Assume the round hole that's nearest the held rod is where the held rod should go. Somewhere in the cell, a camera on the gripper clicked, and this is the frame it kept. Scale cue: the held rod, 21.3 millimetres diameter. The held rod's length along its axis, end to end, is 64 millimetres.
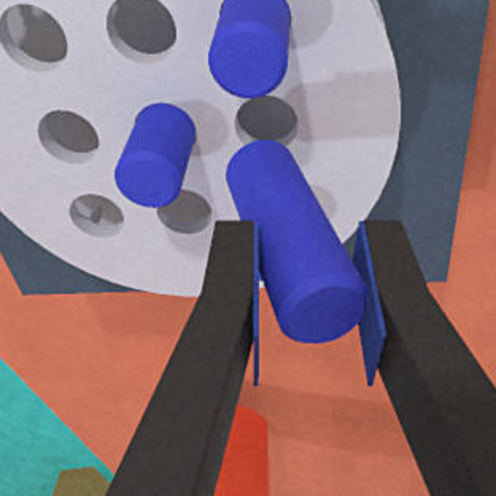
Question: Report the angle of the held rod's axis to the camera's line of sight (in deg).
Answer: 34
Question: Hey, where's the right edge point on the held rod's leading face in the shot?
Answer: x=286, y=167
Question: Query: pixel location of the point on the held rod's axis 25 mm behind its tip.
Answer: x=280, y=215
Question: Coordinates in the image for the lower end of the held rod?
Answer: x=259, y=168
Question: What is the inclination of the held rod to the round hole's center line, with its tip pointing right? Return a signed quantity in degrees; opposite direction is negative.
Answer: -17
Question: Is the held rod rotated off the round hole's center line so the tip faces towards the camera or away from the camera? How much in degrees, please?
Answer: 4° away
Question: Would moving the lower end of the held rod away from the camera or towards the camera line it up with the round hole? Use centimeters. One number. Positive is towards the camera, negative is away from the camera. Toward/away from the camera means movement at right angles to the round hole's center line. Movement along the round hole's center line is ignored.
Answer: -0.3
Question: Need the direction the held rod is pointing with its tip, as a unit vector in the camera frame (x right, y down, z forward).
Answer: [-0.22, -0.62, 0.75]
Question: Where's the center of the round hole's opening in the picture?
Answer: x=266, y=124
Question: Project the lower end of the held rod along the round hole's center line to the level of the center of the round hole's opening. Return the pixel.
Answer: x=264, y=117
